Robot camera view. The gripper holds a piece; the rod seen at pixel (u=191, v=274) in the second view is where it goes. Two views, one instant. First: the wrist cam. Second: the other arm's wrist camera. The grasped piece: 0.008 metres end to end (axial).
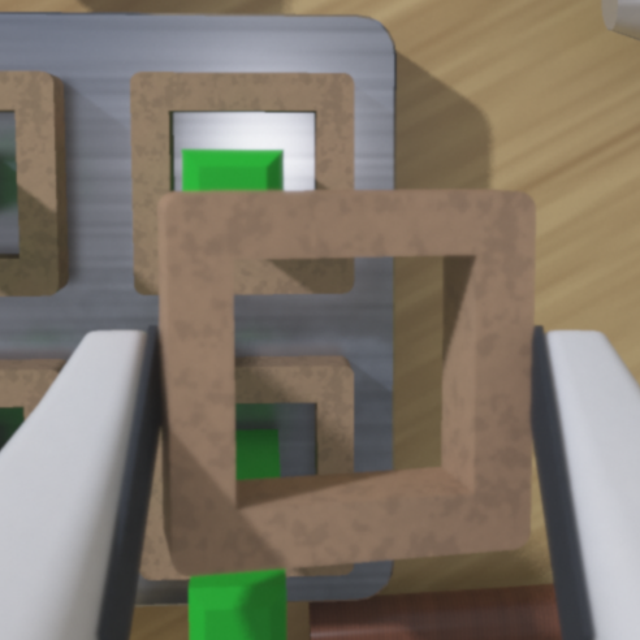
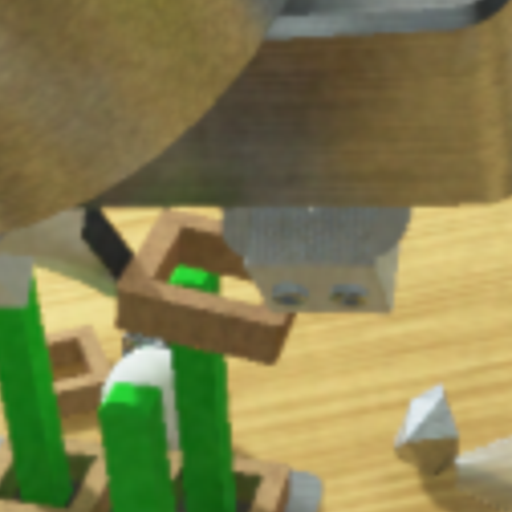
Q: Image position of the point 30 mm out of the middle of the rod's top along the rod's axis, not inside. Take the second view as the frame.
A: (178, 114)

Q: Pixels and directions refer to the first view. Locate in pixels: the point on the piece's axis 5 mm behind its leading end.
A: (348, 373)

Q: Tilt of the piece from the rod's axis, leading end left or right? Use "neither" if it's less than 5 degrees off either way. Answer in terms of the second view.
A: Left

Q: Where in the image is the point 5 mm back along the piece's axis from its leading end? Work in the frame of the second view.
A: (217, 279)

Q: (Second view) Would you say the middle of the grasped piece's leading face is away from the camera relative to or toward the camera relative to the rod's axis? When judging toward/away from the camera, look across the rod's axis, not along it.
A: Toward

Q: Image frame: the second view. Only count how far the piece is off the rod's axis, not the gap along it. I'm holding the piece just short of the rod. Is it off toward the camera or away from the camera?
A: It's off toward the camera.

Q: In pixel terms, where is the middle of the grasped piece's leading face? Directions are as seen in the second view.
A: (215, 304)

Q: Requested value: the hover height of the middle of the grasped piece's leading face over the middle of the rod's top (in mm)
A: 2 mm

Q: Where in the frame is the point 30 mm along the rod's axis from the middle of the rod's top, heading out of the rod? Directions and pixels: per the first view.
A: (219, 221)

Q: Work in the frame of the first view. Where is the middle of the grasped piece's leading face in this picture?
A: (333, 362)

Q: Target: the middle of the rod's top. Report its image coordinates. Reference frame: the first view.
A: (233, 200)

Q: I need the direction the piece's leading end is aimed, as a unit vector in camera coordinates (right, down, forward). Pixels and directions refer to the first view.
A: [-0.23, -0.10, 0.97]

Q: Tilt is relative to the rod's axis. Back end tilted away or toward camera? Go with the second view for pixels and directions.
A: toward

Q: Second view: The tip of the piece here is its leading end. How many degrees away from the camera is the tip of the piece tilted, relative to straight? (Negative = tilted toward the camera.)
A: 2.7°

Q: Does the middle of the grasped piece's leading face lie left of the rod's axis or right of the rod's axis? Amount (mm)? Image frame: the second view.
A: Right, 4 mm

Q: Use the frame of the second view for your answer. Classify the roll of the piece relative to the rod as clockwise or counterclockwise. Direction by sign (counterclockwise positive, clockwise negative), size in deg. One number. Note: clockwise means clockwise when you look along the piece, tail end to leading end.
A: 0.0

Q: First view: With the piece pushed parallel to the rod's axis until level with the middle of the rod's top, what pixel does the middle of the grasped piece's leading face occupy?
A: (332, 357)

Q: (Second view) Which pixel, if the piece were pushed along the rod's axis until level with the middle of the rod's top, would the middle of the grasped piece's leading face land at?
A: (215, 316)
